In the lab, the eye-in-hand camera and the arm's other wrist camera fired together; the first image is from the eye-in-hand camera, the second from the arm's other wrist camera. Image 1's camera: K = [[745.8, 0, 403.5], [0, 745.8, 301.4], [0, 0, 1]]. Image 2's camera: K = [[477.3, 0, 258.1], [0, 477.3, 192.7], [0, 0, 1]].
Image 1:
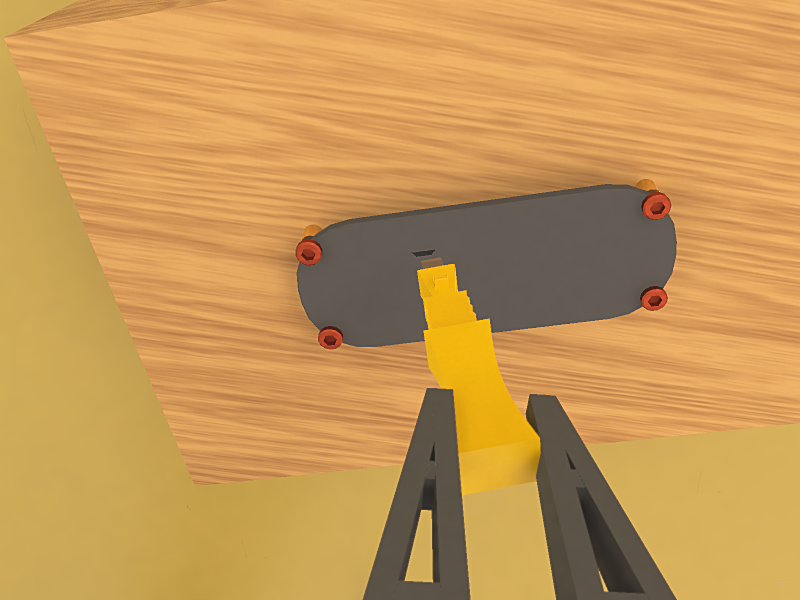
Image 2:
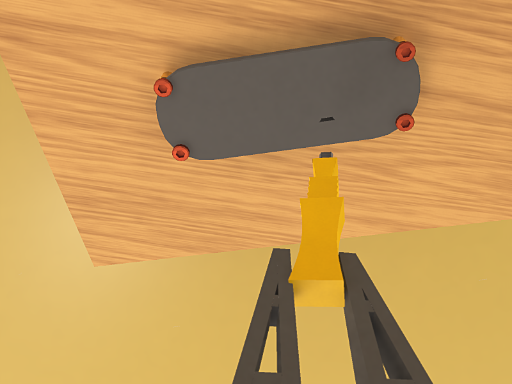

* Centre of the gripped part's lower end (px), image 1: [430, 260]
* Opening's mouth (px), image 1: [423, 253]
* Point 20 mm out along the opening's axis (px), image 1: [424, 296]
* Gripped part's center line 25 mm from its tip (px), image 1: [450, 318]
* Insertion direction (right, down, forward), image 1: [0.01, -0.53, 0.85]
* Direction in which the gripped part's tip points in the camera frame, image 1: [-0.12, -0.50, 0.85]
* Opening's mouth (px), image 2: [327, 119]
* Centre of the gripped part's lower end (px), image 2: [326, 152]
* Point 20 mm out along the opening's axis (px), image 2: [333, 143]
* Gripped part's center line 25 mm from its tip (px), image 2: [323, 192]
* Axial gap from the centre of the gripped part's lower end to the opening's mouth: 14.5 mm
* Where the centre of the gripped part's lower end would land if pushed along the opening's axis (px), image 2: [322, 134]
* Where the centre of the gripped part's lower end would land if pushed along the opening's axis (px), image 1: [429, 231]
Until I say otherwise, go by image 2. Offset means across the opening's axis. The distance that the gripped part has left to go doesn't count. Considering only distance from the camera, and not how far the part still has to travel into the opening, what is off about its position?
It is too far from the camera
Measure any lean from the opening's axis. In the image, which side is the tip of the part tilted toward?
Right
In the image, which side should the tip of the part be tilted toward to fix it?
Left
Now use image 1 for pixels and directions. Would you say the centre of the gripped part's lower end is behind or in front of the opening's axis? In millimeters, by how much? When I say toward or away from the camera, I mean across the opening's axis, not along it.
6.1 mm in front
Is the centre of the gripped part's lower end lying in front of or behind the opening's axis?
In front
